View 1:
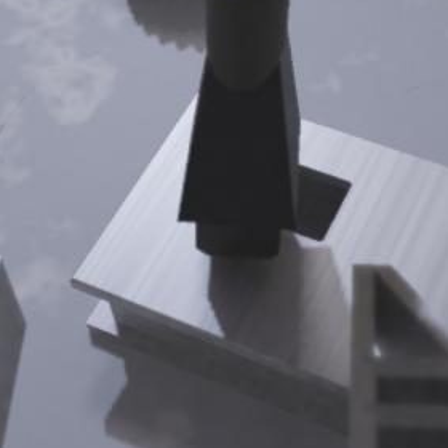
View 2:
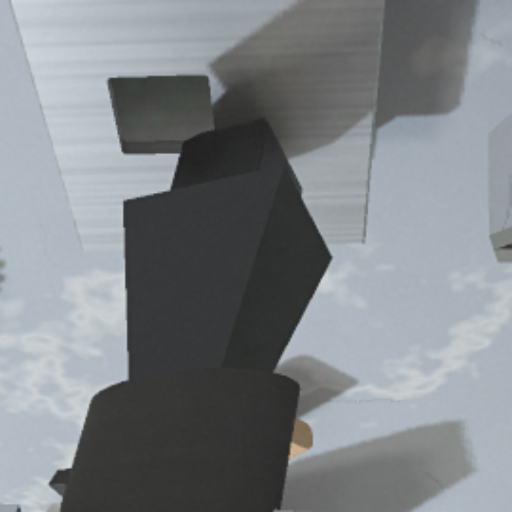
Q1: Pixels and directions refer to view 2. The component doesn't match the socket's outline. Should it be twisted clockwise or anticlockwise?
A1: clockwise

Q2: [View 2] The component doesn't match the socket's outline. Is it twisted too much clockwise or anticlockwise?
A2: anticlockwise

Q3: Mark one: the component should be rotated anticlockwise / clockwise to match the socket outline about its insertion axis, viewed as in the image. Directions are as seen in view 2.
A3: clockwise

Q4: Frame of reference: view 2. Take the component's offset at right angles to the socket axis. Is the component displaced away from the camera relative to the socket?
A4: Yes

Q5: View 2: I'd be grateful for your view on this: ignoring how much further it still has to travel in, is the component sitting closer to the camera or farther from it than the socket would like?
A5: farther

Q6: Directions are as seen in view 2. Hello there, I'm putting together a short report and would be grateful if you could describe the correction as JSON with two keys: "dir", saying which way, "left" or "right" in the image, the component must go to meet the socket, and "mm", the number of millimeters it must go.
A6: {"dir": "left", "mm": 9.7}

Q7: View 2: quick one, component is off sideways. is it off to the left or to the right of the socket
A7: to the right

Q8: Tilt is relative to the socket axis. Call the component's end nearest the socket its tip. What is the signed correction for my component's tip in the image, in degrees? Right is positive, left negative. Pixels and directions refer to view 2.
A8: -9°
